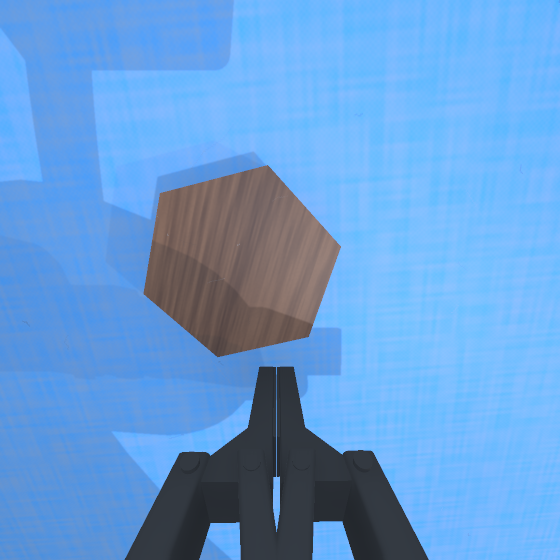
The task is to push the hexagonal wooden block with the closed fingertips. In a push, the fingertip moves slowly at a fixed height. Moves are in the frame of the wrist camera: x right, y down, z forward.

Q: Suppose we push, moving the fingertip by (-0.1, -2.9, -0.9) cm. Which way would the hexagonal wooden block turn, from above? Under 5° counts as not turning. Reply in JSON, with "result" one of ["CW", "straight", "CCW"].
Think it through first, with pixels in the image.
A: The push goes from (276, 386) to (274, 310).
In the image, it goes mostly up.
The center of mass is at (242, 265).
The push's line passes right of the center of mass.
Pushing up, right of the center of mass, turns it counterclockwise.
Answer: {"result": "CCW"}
